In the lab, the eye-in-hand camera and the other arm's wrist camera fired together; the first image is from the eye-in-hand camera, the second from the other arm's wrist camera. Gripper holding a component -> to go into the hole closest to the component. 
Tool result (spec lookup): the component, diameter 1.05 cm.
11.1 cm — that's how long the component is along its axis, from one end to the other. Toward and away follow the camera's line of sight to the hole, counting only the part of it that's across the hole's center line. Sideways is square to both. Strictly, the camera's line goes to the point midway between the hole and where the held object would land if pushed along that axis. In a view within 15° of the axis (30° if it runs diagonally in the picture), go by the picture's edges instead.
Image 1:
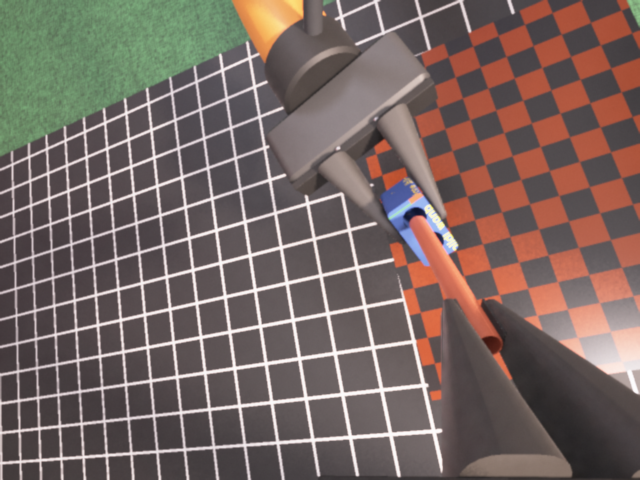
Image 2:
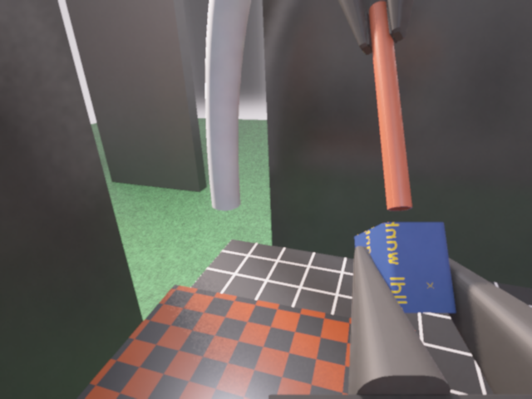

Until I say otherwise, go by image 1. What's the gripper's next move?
It's lined up and straight, so push it straight in.
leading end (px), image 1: x=417, y=223
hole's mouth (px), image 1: x=414, y=218
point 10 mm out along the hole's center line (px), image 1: x=418, y=224
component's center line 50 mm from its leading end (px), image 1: x=440, y=263
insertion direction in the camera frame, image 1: [0.00, -0.44, 0.90]
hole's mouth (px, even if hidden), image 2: x=401, y=227
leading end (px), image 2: x=399, y=208
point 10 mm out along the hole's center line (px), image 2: x=399, y=205
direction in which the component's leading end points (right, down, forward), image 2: [0.00, 0.97, -0.24]
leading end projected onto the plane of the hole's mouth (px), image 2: x=401, y=227
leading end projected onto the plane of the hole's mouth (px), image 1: x=414, y=218
